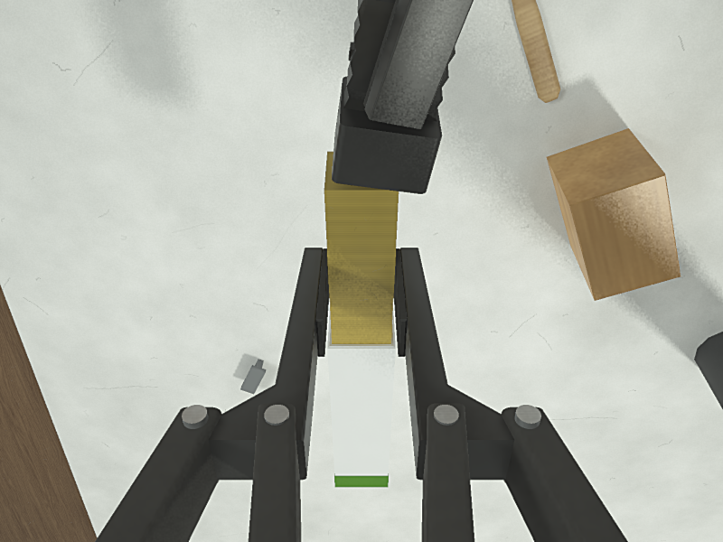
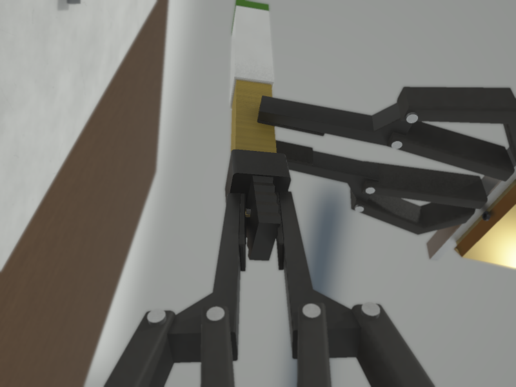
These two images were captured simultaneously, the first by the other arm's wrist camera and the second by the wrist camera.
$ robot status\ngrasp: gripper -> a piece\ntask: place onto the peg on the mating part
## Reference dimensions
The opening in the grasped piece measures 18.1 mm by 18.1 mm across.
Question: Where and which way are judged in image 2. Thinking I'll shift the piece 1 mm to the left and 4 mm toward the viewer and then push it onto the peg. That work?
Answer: No. That move goes the wrong way. Tilt the piece's back end 4 deg to the left and 8 deg away from the viewer, pivoting on its leading end. Shift the piece 1 mm to the left and 4 mm away from the viewer. Then push it straight on.

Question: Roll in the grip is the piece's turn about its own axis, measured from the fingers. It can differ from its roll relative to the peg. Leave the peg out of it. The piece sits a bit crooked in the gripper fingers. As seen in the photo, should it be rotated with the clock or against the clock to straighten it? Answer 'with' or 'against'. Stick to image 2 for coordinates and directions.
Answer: against

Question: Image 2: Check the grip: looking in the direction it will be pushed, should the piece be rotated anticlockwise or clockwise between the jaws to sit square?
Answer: It should be rotated anticlockwise between the jaws.
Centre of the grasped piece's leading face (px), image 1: [378, 162]
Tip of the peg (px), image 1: [361, 170]
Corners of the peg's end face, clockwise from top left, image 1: [327, 151], [395, 151], [398, 190], [324, 190]
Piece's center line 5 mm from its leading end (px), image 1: [382, 144]
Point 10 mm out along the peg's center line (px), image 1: [361, 133]
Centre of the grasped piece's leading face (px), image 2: [254, 172]
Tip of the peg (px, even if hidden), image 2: [252, 175]
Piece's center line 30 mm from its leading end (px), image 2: [261, 224]
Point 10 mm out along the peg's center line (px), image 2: [253, 193]
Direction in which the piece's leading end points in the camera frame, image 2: [-0.09, -0.66, 0.74]
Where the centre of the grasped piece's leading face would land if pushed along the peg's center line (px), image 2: [254, 168]
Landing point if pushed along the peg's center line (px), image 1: [378, 169]

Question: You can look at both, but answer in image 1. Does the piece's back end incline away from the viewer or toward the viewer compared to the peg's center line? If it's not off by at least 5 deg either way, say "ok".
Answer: ok
